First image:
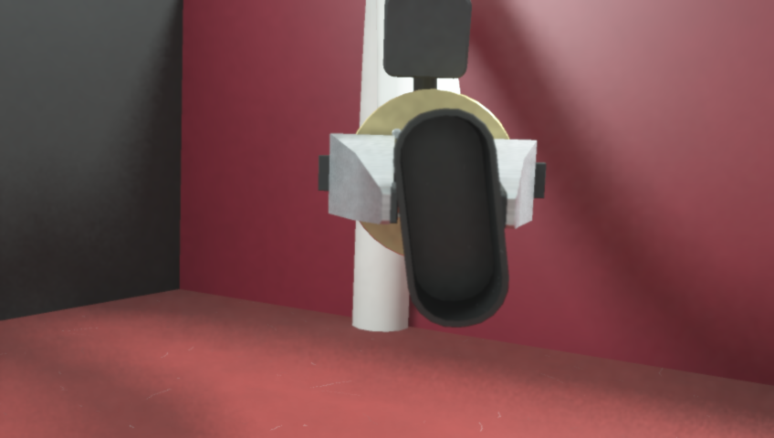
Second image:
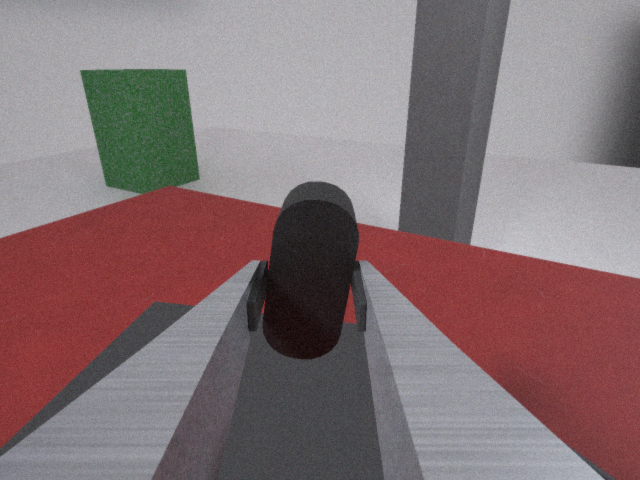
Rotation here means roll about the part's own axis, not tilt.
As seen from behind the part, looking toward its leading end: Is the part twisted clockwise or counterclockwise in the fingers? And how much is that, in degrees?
Clockwise, 8.6 degrees

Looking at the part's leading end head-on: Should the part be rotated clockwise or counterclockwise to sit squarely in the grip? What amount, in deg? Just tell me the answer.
Clockwise, 8.6 degrees

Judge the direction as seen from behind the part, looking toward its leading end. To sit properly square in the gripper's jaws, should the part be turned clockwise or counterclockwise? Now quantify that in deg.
Counterclockwise, 8.6 degrees

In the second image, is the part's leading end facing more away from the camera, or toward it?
Away
